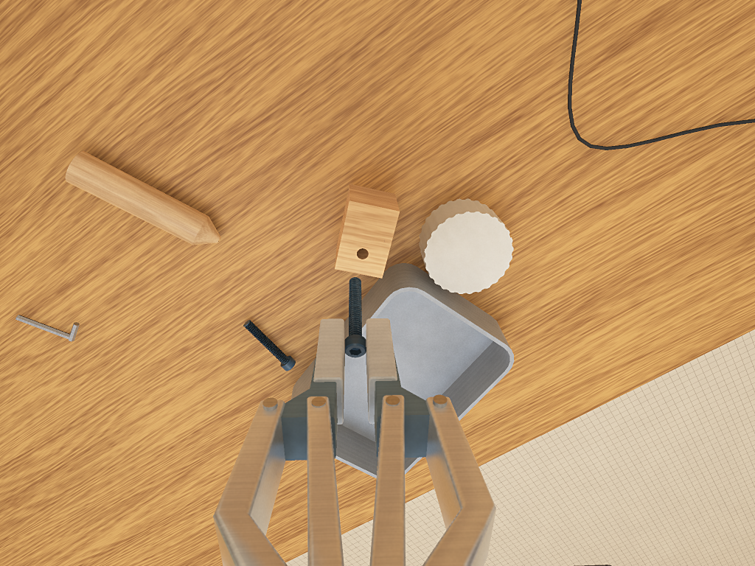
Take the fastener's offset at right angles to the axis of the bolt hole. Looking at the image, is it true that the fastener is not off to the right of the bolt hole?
Yes
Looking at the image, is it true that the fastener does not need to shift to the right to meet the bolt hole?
No
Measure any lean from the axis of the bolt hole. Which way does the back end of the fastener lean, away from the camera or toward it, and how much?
Away from the camera, 17 degrees.
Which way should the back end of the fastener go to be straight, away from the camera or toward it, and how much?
Toward the camera, 17 degrees.
